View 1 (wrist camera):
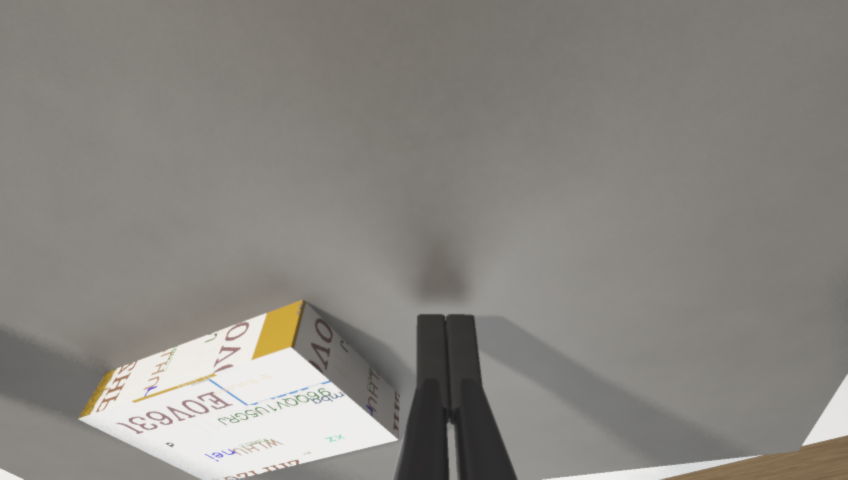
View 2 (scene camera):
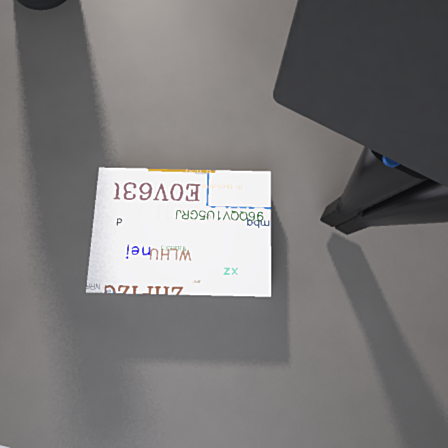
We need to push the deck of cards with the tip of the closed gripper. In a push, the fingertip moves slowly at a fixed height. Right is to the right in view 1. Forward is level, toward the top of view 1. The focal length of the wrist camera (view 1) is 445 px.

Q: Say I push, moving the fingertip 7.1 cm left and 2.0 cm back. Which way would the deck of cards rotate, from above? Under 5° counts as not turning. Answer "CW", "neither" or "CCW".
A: CCW

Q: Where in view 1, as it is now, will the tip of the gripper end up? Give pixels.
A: (247, 359)

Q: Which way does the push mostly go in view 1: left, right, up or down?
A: left
